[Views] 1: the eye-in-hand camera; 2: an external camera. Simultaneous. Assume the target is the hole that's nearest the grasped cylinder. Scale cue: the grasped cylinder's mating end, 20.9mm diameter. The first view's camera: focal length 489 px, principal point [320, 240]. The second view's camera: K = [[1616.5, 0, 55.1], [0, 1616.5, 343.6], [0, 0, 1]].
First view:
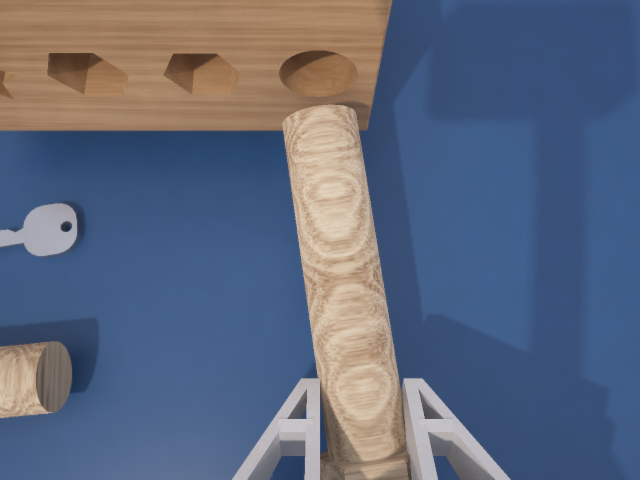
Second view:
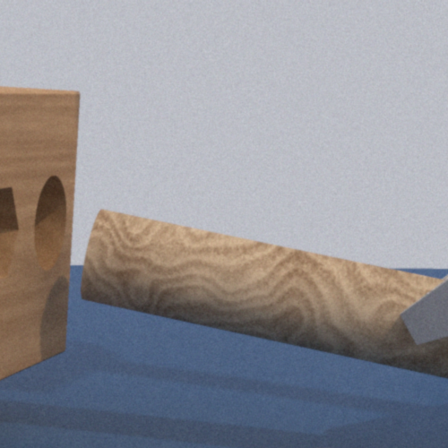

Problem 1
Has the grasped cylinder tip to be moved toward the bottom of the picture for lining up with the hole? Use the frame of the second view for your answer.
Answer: no
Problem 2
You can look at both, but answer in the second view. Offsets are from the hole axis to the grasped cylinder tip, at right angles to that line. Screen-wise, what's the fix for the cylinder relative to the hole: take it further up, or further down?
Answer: Take it further up on the screen.
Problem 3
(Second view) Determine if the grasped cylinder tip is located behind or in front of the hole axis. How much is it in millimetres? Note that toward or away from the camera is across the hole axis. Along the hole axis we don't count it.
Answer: behind, 0.9 mm
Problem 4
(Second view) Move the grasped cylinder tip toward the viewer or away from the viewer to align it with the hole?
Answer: toward
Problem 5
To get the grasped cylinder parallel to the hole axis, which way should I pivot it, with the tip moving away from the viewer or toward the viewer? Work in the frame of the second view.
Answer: away
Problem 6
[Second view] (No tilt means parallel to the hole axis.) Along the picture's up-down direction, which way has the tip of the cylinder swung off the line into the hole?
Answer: Upward
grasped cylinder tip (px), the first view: [319, 120]
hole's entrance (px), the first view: [318, 75]
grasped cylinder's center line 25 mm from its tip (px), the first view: [332, 207]
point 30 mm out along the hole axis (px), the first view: [318, 177]
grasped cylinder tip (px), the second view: [92, 254]
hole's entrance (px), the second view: [50, 222]
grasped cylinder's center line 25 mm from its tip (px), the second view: [201, 277]
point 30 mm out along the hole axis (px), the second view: [178, 234]
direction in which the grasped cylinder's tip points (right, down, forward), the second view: [-0.96, -0.21, 0.16]
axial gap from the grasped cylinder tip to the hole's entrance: 10.3 mm
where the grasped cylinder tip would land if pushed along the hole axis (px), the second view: [49, 250]
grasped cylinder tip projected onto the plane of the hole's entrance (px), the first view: [319, 88]
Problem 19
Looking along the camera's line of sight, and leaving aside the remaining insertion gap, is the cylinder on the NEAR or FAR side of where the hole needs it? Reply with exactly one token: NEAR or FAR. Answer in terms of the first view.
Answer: FAR
